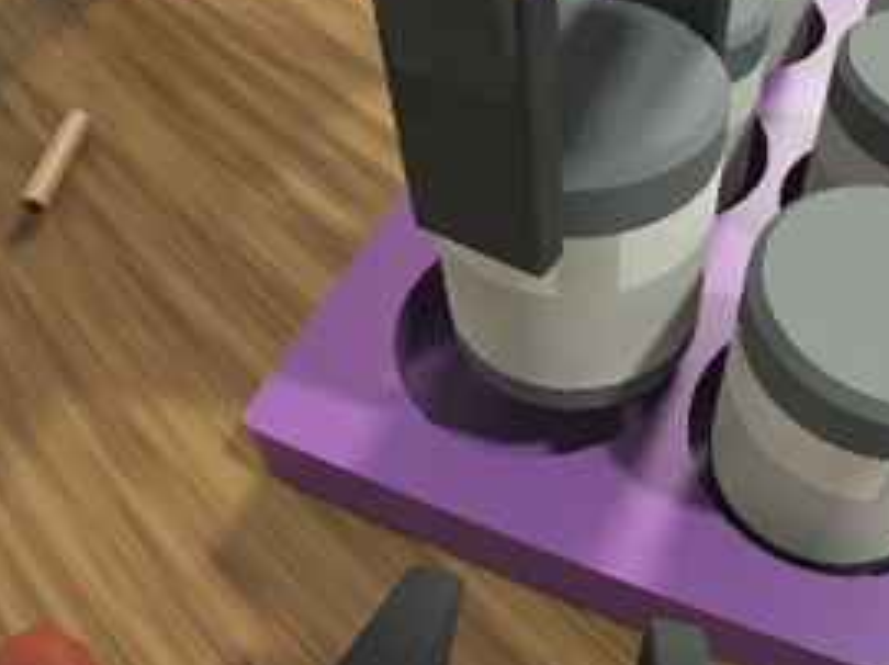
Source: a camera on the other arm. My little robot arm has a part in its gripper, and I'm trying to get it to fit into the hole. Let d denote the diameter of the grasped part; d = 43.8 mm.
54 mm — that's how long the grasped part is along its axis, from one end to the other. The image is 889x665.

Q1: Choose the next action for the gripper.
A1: Move the part 7 mm left. Then slide it straight in.
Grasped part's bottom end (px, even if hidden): [575, 312]
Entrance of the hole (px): [537, 329]
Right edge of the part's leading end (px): [685, 308]
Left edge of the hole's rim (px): [393, 337]
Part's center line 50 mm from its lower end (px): [572, 91]
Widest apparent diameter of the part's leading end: 219 px
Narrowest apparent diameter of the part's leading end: 172 px
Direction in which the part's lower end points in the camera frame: [-0.02, 0.52, 0.85]
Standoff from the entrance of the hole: 3 mm
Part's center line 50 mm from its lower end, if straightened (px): [572, 91]
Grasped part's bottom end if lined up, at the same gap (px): [536, 319]
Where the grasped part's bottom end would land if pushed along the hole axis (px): [575, 323]
